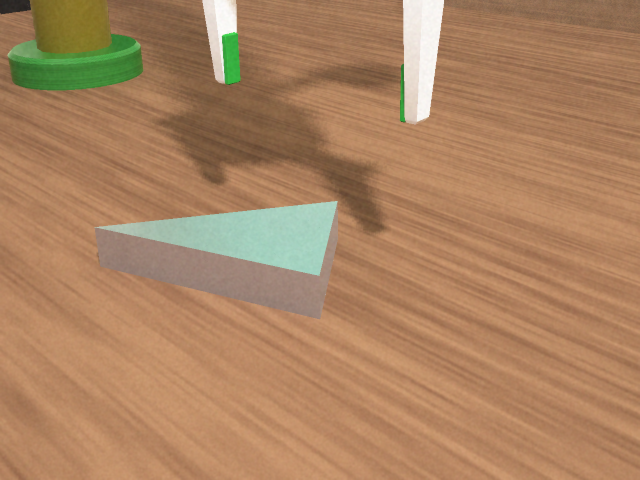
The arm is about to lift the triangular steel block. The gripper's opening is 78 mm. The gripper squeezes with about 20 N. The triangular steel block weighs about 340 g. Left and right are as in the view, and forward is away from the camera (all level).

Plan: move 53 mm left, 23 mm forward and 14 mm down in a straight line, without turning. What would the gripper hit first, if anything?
Nothing
